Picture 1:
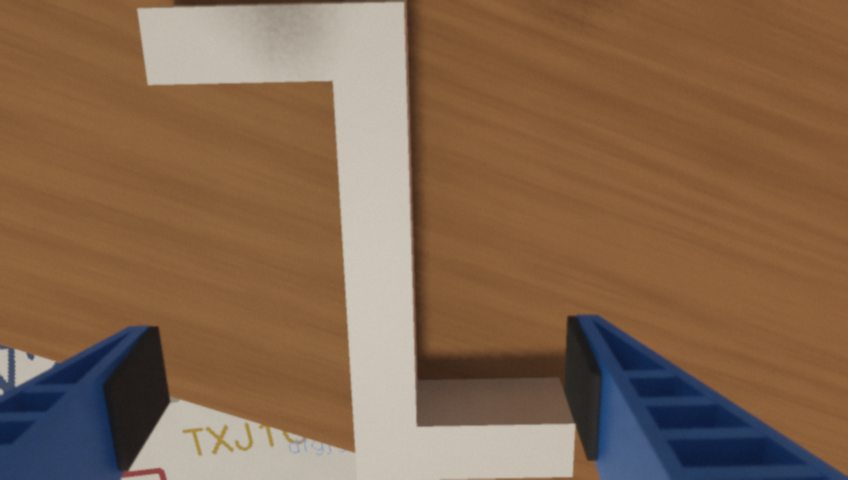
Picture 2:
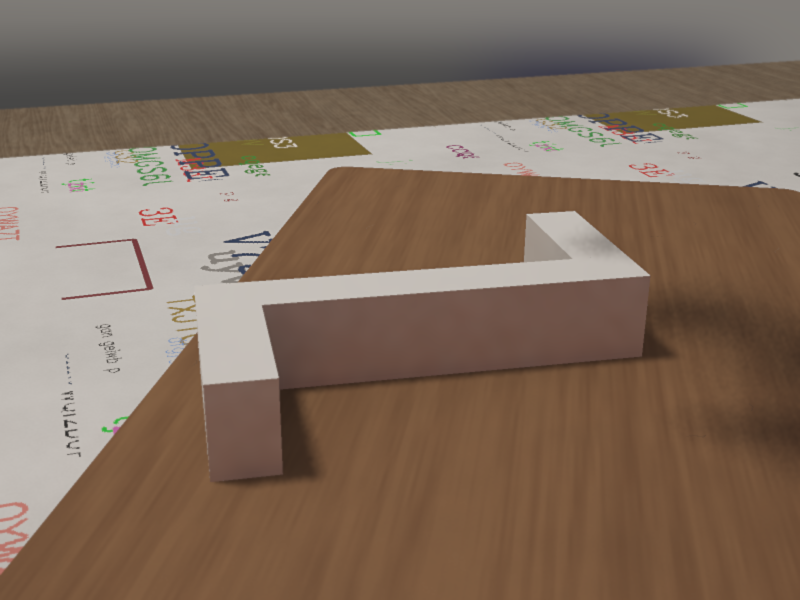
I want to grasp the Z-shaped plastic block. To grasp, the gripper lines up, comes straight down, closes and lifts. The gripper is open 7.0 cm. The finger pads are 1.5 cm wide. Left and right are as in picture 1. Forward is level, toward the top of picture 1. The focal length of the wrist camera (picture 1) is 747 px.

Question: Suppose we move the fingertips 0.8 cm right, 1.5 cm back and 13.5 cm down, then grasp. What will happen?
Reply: It's held firmly, and lifts cleanly.

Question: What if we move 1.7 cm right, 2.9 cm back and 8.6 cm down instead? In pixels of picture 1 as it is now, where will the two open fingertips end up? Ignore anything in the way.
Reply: (329, 313) and (565, 307)

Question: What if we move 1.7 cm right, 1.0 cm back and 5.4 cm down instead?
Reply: (309, 298) and (591, 291)

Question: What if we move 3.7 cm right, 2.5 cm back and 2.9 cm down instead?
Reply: (387, 402) and (702, 394)

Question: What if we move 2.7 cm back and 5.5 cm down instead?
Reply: (247, 357) and (520, 351)

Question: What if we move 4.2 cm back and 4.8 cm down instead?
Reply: (246, 418) and (521, 412)

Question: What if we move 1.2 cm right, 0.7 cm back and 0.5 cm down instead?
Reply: (245, 385) and (625, 376)
